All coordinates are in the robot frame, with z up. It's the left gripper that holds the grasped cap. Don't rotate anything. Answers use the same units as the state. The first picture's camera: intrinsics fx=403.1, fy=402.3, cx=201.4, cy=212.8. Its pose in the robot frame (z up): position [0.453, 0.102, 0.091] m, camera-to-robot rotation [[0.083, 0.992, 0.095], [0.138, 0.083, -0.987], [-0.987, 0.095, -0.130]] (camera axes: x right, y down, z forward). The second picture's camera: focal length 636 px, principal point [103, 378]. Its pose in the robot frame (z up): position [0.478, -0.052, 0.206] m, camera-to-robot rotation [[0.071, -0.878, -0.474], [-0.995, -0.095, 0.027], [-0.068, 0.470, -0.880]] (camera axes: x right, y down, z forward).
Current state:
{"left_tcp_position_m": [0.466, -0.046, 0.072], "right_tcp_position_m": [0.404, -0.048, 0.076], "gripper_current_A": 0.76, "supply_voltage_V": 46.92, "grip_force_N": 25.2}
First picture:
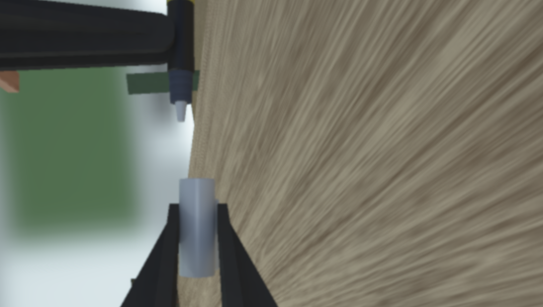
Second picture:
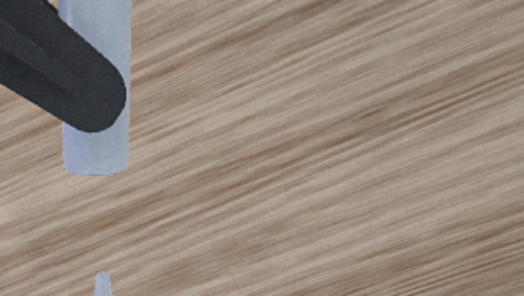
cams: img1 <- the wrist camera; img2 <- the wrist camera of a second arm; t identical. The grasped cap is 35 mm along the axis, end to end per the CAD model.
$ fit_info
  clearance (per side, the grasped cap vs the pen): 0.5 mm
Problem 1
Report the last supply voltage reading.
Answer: 46.92 V
